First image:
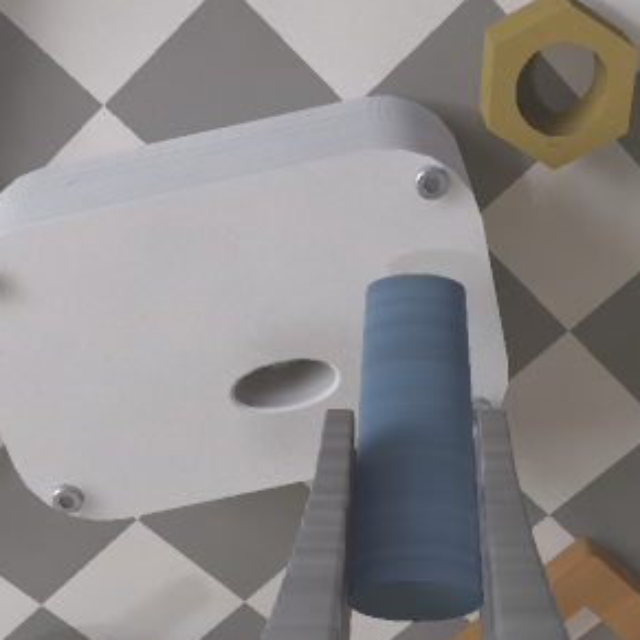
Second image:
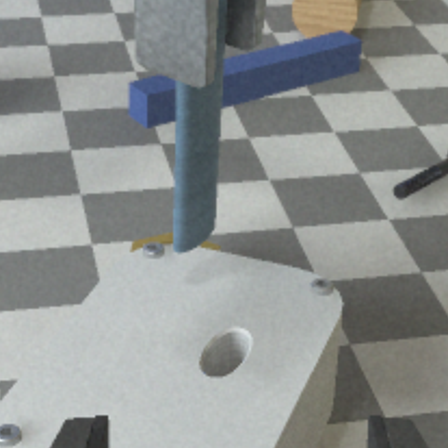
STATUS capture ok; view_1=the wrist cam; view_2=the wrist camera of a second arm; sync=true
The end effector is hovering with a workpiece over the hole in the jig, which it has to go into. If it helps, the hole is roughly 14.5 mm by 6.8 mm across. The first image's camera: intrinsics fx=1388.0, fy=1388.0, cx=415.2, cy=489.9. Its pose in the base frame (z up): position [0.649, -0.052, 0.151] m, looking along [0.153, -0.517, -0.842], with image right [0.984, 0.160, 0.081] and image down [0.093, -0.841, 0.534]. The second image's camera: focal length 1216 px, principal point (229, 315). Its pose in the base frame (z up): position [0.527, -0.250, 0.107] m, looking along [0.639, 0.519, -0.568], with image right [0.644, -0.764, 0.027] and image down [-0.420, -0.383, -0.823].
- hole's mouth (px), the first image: (285, 386)
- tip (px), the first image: (415, 291)
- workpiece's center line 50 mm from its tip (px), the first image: (415, 539)
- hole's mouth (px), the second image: (226, 351)
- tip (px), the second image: (194, 235)
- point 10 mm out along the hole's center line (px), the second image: (227, 304)
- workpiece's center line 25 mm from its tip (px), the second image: (199, 119)
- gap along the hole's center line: 0.91 cm
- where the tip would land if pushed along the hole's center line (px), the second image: (193, 276)
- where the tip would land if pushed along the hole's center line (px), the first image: (410, 263)
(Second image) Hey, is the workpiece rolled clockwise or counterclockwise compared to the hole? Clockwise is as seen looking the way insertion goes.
clockwise
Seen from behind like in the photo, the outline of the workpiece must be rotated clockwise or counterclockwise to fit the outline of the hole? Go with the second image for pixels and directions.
counterclockwise
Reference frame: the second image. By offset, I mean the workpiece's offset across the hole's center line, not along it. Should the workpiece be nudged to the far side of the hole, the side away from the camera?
No
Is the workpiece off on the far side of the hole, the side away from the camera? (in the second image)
Yes
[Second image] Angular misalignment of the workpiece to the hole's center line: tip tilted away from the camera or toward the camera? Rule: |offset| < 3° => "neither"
away
